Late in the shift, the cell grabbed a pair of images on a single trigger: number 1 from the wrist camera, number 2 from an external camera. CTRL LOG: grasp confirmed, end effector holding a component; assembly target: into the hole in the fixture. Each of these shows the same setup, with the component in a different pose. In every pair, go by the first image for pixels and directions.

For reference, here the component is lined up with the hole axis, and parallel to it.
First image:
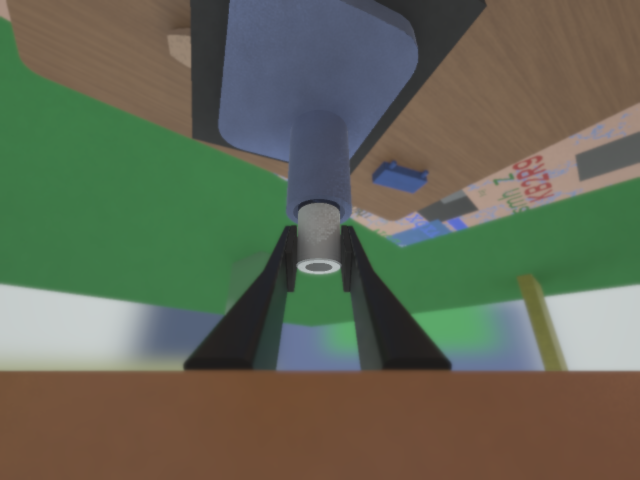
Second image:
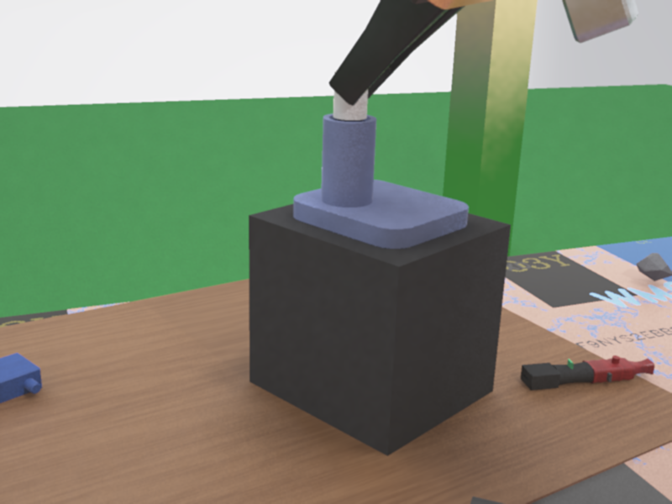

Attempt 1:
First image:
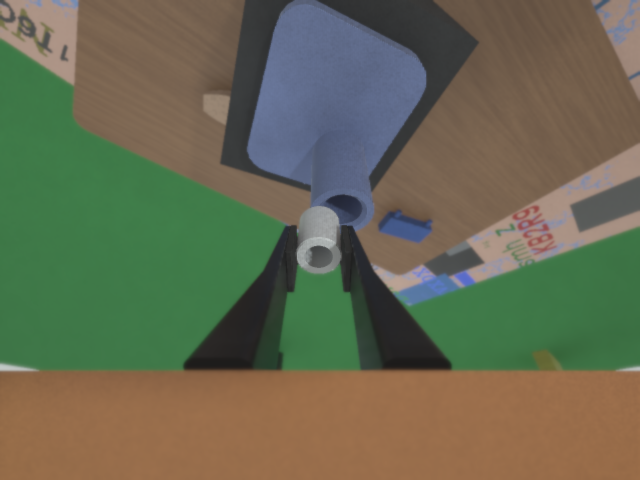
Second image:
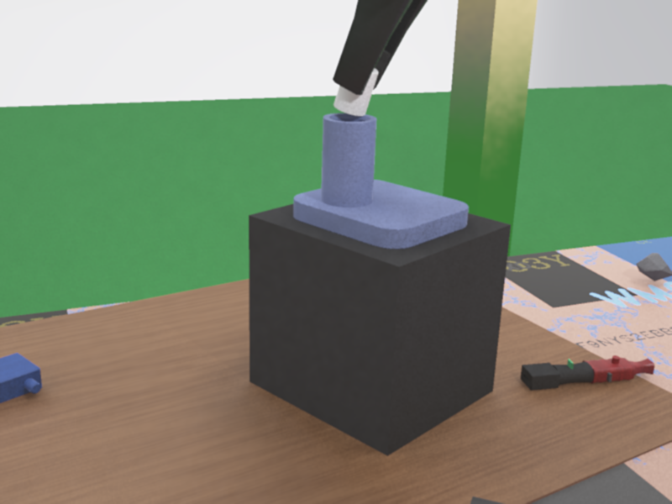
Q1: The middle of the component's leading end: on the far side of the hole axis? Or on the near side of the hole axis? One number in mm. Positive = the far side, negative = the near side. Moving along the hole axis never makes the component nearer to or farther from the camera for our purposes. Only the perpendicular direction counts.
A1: +3.4

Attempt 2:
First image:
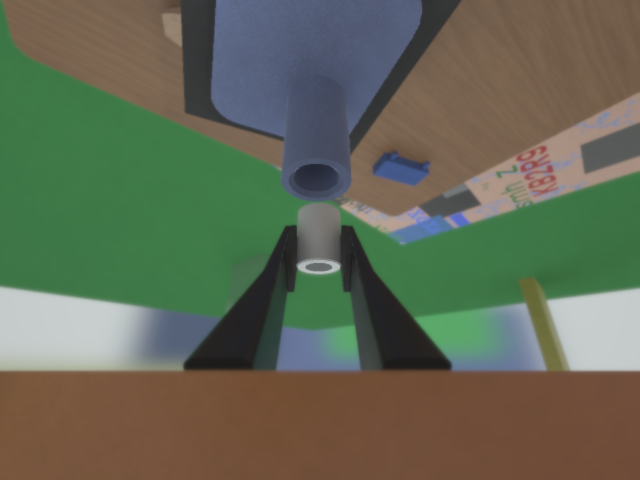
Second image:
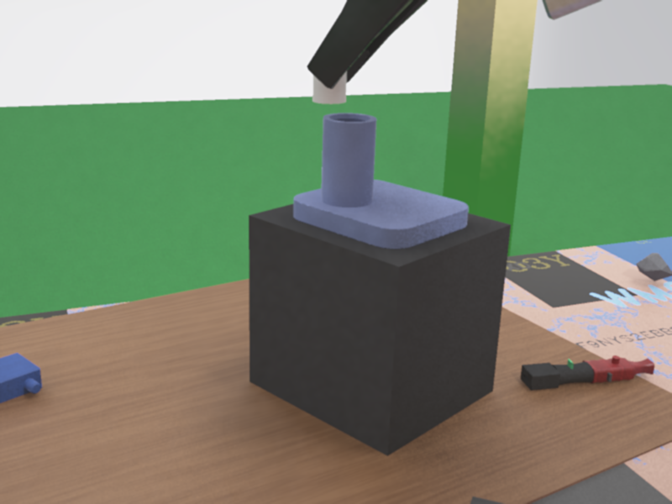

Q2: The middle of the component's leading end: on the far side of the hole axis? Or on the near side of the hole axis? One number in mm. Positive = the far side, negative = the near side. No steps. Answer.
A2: +11.0

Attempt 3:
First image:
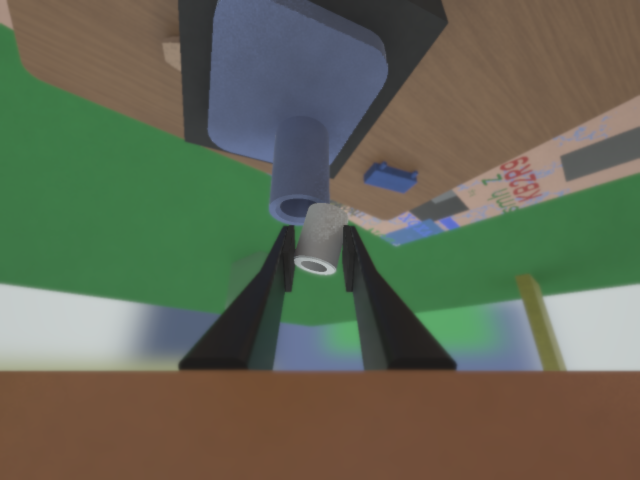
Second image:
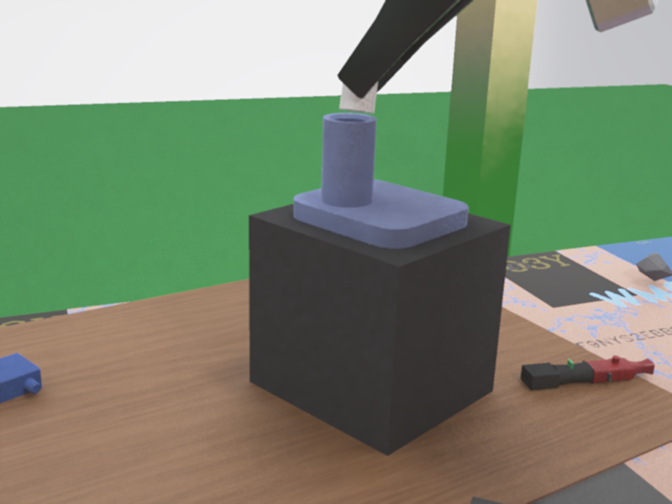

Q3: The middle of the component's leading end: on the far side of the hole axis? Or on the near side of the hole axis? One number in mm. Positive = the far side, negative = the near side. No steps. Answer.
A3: -8.2

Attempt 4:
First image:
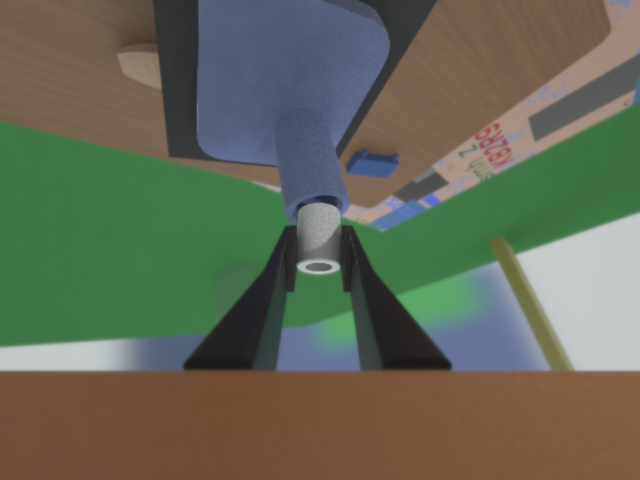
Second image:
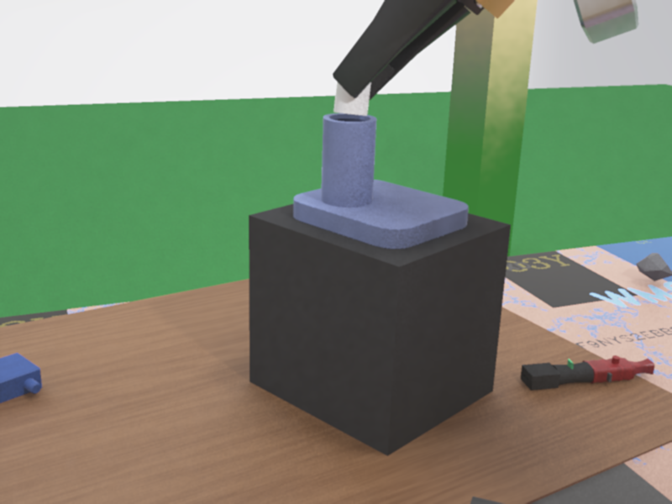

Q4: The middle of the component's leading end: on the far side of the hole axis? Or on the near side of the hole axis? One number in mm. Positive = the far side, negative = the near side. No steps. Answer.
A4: -0.2
